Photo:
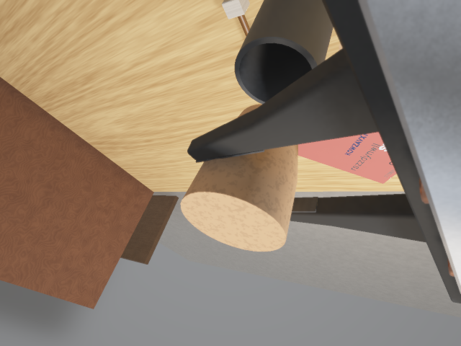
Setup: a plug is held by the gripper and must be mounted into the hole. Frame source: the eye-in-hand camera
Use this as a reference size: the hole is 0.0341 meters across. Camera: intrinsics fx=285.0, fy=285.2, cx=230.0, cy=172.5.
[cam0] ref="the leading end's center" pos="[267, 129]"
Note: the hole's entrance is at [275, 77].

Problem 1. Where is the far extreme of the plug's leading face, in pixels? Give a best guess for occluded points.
[260, 147]
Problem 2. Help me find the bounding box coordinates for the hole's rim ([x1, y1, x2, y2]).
[239, 43, 313, 105]
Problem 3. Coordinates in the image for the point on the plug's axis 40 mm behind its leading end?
[236, 211]
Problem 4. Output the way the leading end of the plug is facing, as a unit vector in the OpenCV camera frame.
[0.33, -0.77, 0.55]
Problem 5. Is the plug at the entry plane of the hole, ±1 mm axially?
no
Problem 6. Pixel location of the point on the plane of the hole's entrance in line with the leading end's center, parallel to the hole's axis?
[283, 81]
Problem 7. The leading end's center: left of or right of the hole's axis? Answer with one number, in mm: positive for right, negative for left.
4.2
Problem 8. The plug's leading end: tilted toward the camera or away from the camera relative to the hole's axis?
away
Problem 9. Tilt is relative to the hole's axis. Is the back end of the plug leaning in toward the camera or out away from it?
toward
